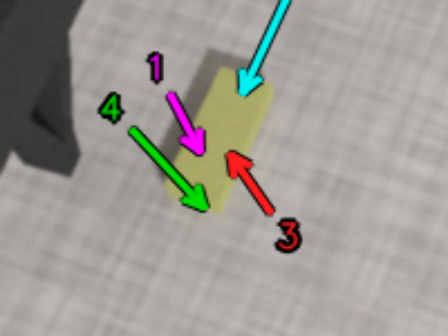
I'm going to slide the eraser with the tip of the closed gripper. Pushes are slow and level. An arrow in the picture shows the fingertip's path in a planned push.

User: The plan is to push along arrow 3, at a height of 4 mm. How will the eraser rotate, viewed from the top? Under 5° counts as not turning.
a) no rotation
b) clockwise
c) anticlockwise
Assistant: b
